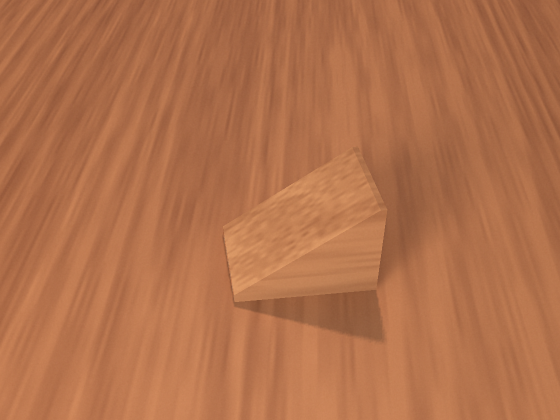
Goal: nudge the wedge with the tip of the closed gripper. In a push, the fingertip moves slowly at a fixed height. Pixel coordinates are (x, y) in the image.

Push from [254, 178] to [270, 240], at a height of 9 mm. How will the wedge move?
It slides, and turns counterclockwise by about 45° (seen from above).
